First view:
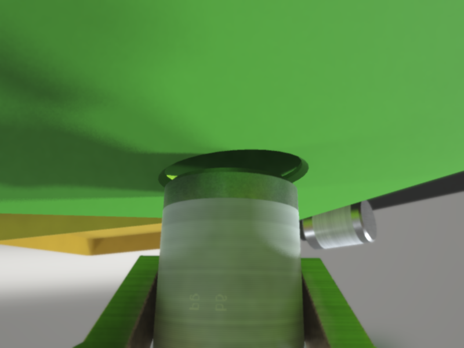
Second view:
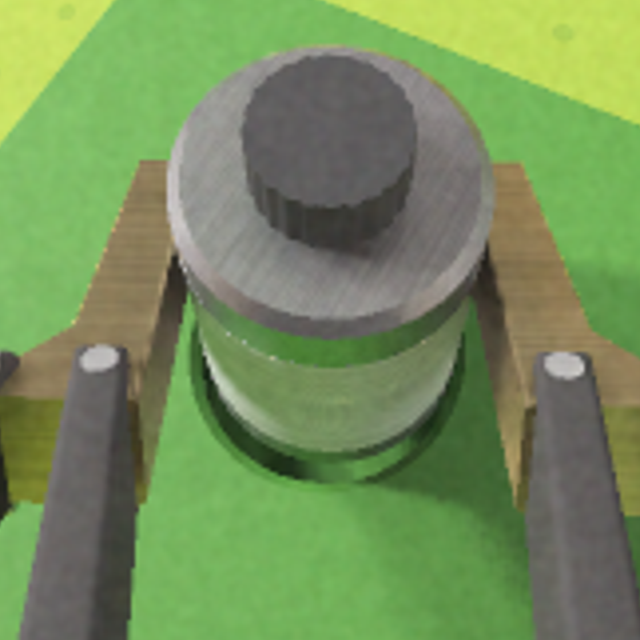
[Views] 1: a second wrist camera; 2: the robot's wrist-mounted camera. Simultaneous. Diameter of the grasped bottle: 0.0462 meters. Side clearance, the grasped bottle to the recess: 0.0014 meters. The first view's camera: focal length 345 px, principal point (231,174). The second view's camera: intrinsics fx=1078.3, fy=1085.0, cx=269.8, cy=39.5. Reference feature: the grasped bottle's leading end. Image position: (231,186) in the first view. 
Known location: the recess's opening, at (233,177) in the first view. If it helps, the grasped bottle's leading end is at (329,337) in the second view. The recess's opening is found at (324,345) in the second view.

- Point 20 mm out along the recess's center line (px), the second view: (313,306)
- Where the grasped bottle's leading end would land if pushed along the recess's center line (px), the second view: (331,343)
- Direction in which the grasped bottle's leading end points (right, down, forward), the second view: [0.05, 0.58, 0.81]
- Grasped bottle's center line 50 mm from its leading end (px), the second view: (329,219)
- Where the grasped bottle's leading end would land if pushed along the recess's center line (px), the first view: (230,178)
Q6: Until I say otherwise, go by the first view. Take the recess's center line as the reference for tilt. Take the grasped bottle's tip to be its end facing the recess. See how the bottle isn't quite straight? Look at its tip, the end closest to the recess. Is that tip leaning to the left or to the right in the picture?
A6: Right
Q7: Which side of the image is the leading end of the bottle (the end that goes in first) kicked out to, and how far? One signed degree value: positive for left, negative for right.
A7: -5°
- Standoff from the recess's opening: 3.2 mm
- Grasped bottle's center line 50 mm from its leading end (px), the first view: (228,341)
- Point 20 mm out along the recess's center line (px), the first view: (238,233)
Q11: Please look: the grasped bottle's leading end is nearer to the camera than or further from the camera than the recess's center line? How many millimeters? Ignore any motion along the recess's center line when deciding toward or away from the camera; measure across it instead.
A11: Further, 0.3 mm
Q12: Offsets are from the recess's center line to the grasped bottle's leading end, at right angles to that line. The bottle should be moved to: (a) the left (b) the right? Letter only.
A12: b
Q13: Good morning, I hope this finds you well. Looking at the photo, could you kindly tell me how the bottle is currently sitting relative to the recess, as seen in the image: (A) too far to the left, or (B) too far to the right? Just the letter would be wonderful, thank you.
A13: A
